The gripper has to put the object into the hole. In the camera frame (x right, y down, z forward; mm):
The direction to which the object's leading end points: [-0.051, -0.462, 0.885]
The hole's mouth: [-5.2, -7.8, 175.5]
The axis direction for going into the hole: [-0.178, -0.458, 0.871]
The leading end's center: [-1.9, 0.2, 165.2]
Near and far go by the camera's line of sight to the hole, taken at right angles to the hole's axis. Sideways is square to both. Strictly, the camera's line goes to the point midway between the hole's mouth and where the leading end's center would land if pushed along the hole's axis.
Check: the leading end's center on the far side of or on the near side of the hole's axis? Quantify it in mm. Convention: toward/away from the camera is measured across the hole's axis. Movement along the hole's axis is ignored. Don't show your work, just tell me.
Far side, 2.5 mm
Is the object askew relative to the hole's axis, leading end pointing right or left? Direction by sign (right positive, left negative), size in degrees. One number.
7
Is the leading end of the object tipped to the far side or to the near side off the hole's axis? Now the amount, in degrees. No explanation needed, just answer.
Far side, 2°
